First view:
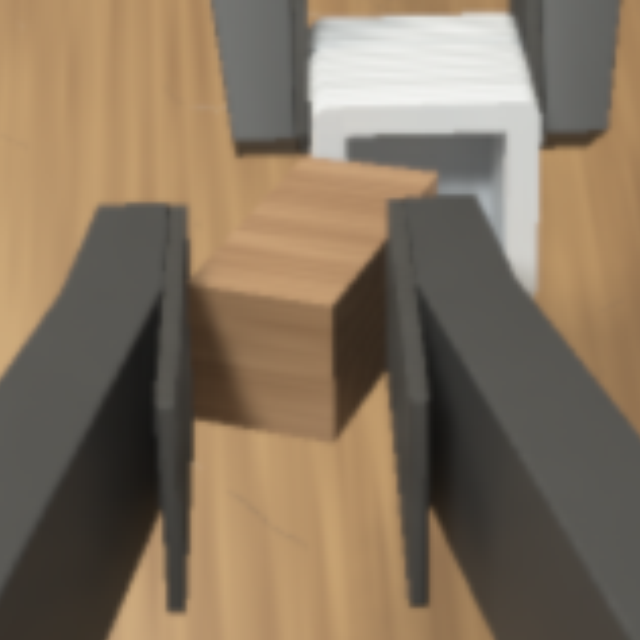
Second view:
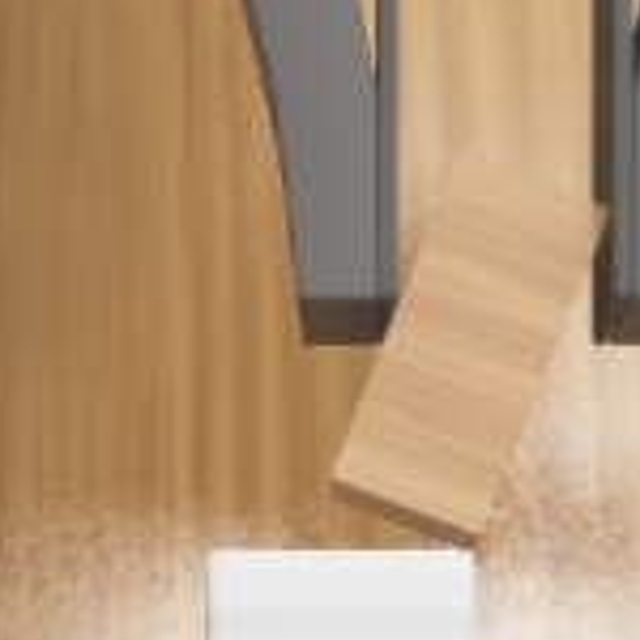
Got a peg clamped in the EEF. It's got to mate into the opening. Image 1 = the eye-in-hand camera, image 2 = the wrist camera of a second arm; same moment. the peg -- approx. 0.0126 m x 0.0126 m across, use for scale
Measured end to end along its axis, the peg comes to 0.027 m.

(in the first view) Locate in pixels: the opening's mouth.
(426, 207)
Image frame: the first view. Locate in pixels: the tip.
(371, 228)
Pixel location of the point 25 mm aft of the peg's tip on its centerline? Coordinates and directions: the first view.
(270, 350)
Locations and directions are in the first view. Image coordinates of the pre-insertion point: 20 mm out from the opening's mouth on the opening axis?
(440, 307)
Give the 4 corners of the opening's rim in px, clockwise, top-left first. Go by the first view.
(347, 137), (505, 133), (503, 275), (349, 279)
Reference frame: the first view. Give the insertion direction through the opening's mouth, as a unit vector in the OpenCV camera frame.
[-0.02, -0.46, 0.89]
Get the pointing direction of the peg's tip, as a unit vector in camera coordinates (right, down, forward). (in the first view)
[0.35, -0.43, 0.83]
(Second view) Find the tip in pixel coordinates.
(404, 516)
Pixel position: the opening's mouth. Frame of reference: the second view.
(339, 567)
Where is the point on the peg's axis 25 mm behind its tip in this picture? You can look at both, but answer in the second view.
(518, 227)
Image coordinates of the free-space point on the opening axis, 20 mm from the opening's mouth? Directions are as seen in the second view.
(339, 318)
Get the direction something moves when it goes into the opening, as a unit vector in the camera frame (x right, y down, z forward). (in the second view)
[0.00, 1.00, -0.02]
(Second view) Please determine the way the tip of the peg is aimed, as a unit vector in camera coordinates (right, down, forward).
[-0.37, 0.93, -0.01]
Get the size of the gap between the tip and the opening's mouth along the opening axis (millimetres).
4.1 mm
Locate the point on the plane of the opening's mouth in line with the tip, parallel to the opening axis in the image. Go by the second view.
(404, 567)
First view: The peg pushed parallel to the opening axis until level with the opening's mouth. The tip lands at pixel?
(369, 209)
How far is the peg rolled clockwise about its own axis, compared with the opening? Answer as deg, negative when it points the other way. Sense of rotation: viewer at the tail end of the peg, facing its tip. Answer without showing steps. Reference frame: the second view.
0
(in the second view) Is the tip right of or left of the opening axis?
right
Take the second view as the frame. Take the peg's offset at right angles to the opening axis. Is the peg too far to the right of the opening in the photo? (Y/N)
Y
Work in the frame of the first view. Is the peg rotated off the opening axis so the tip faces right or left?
right
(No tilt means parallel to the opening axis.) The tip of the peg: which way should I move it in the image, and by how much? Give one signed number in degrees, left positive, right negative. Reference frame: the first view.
21°
